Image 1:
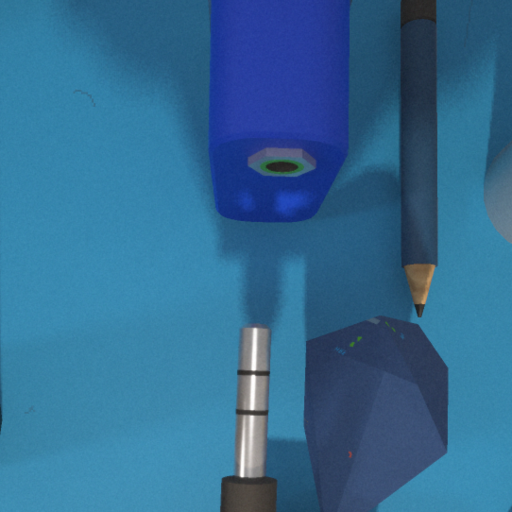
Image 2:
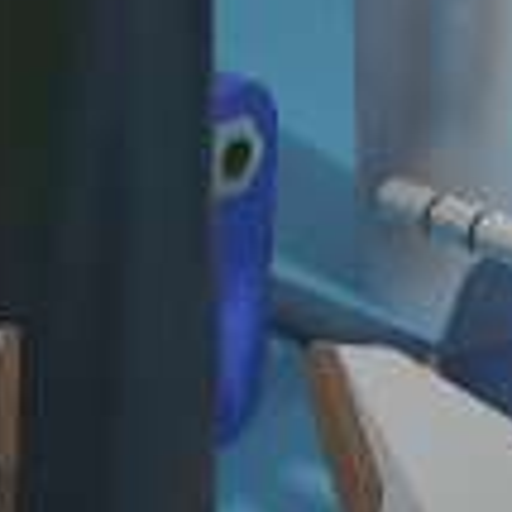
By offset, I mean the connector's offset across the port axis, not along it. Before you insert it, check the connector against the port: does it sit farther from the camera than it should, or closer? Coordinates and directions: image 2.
Closer

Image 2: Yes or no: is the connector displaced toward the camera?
Yes

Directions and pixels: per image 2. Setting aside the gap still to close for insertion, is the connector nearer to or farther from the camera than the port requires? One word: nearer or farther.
nearer

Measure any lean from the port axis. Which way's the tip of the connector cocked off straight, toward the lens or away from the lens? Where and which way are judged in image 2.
Away

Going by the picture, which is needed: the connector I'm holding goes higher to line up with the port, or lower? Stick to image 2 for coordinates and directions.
lower
